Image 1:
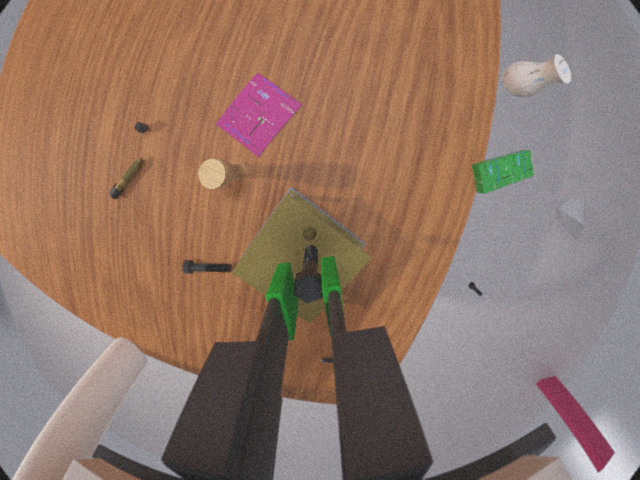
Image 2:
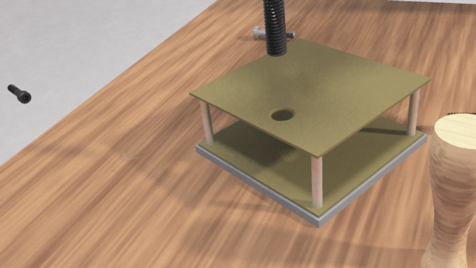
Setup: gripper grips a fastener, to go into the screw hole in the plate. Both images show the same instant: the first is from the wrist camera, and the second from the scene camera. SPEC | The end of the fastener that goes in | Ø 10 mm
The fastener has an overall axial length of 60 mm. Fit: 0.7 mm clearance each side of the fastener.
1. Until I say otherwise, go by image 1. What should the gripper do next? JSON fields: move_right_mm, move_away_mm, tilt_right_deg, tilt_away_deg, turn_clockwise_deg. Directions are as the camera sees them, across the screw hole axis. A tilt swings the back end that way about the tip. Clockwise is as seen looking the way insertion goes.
{"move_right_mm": -1.6, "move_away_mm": -3.7, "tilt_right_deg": 0, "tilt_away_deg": 0, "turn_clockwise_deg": 0}
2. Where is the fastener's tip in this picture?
(311, 250)
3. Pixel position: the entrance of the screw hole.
(310, 234)
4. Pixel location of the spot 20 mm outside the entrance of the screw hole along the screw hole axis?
(309, 241)
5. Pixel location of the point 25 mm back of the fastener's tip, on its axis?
(310, 264)
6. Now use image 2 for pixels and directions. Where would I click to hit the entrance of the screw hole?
(282, 113)
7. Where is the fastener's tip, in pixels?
(276, 52)
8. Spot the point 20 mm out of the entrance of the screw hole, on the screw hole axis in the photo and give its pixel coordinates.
(279, 78)
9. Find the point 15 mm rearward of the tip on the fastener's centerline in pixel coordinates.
(274, 22)
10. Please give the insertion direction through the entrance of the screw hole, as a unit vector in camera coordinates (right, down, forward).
[0.10, 0.83, 0.55]
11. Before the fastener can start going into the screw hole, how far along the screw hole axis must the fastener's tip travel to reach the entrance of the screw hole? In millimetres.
31.9 mm
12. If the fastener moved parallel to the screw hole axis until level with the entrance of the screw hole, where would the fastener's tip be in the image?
(280, 109)
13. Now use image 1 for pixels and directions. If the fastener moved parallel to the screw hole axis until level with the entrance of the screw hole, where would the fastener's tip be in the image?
(311, 238)
